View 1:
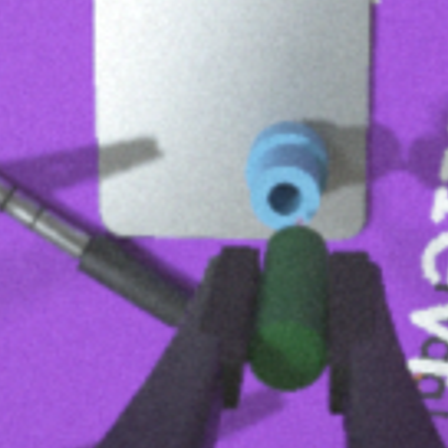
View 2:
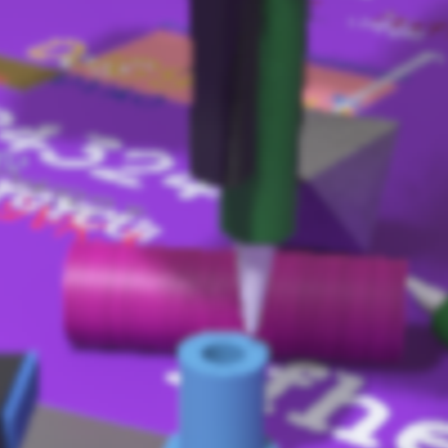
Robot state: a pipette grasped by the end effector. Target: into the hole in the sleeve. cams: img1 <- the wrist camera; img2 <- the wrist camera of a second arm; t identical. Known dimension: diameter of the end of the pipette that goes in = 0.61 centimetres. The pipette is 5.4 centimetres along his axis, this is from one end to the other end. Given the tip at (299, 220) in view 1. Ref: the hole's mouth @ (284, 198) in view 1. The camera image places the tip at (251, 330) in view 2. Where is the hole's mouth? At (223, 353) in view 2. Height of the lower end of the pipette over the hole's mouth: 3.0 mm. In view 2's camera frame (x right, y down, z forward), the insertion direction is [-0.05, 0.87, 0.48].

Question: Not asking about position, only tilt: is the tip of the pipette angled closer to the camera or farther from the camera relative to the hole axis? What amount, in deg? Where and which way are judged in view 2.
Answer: Farther, 2°

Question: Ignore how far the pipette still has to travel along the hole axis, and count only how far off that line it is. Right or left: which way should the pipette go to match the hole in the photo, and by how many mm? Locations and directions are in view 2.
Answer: Left, 3.9 mm

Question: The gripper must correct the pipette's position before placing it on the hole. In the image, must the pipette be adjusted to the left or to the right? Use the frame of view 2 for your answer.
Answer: To the left

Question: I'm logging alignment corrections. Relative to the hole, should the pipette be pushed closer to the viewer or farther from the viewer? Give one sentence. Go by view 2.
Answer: It should be pushed closer to the viewer.

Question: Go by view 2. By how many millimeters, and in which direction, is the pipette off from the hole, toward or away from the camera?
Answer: 1.5 mm away from the camera
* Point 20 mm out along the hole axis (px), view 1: (281, 235)
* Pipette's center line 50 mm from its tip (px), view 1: (288, 347)
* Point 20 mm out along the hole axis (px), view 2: (226, 225)
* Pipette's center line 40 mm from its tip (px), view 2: (264, 63)
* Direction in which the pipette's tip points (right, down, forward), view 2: [-0.07, 0.86, 0.51]
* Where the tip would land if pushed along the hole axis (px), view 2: (250, 349)
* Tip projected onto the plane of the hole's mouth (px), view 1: (300, 214)

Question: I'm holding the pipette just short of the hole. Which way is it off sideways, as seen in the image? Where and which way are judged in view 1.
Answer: Right.

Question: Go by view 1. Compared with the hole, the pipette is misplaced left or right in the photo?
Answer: Right

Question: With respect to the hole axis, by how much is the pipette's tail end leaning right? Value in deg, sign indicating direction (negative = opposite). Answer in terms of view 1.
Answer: -1
